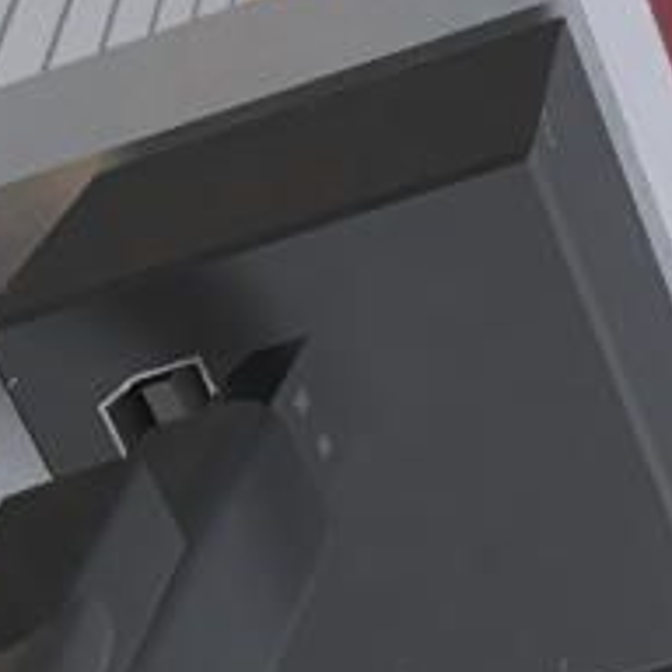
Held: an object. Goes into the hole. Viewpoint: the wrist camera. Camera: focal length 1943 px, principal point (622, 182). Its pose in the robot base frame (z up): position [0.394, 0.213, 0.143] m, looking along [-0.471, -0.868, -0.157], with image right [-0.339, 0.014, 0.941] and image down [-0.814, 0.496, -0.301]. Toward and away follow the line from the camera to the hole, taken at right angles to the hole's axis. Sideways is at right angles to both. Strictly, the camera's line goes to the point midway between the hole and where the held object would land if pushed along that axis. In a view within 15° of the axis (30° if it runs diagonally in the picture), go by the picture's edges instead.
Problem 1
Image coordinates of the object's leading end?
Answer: (287, 396)
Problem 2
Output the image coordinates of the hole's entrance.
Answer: (171, 427)
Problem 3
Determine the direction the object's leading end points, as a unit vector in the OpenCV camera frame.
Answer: [0.11, -0.39, 0.91]
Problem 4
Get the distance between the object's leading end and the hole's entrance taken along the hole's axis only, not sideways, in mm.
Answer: 2.4 mm
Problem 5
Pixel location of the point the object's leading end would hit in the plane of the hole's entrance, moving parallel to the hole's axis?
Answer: (294, 380)
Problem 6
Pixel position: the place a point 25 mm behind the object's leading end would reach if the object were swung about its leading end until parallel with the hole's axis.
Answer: (201, 598)
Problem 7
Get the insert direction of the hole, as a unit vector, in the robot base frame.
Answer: [-0.16, -0.99, 0.00]
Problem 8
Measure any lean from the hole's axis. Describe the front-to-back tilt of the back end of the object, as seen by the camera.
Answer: Leaning away from the camera
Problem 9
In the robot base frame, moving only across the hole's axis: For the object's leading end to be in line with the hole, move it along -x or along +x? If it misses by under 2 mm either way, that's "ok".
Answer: ok
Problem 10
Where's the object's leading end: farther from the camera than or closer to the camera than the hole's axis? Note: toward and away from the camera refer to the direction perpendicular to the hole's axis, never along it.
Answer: Closer
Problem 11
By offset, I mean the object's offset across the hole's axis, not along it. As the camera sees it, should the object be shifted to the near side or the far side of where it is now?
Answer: the far side
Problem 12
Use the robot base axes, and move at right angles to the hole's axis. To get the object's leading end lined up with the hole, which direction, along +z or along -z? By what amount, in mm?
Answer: -z, 9.9 mm
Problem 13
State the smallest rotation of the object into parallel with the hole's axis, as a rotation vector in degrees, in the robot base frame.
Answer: [5, -1, 0]
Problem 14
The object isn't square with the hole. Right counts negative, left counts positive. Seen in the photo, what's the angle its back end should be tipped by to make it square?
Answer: -3.0°
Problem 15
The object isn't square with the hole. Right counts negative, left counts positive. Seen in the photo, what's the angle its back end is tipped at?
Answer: 3.0°
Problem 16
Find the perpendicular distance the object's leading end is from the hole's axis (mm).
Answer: 9.9 mm
